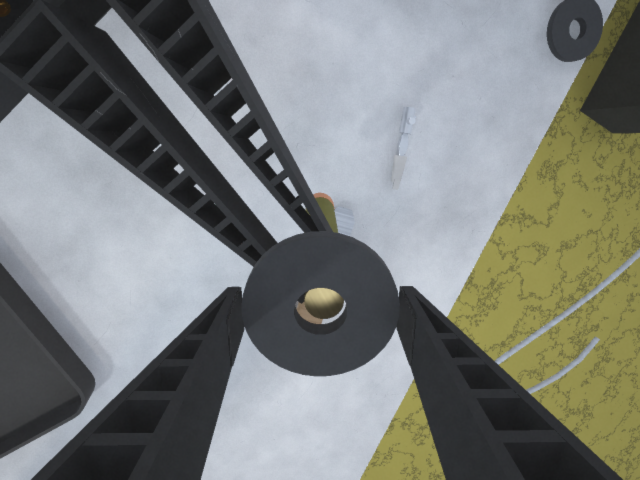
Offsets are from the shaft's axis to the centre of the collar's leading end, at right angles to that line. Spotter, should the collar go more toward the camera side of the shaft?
No
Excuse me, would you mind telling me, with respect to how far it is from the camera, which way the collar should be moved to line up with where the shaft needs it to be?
Farther from the camera
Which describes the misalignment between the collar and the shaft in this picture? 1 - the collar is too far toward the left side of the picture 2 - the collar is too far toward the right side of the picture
1
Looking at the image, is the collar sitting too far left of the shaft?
Yes
